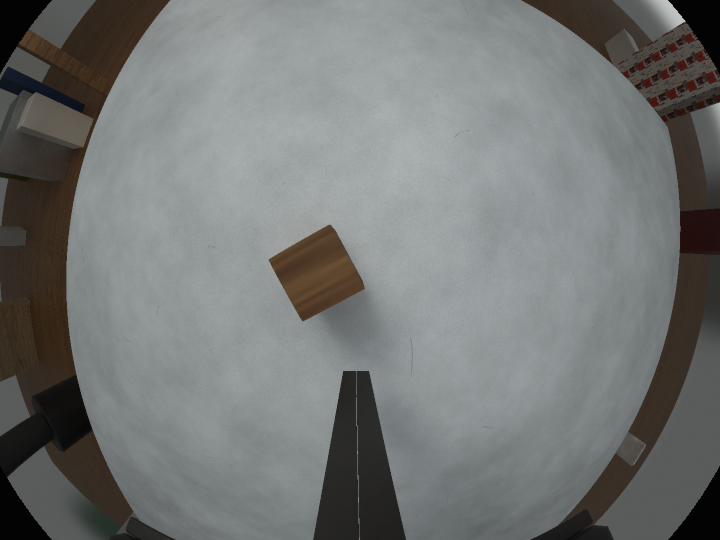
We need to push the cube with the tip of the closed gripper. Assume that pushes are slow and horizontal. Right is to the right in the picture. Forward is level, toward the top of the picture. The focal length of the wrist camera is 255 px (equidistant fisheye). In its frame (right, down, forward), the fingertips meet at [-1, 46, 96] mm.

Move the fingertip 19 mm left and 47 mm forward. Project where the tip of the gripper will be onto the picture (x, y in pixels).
[304, 268]

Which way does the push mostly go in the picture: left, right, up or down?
up

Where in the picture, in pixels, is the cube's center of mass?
[320, 271]

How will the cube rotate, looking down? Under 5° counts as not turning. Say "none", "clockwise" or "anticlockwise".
clockwise
